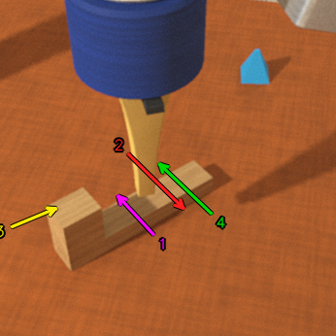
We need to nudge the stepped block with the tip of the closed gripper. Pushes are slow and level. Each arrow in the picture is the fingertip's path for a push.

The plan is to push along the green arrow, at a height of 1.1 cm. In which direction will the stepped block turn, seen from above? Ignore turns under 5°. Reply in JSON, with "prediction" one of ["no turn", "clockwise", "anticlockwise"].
{"prediction": "anticlockwise"}
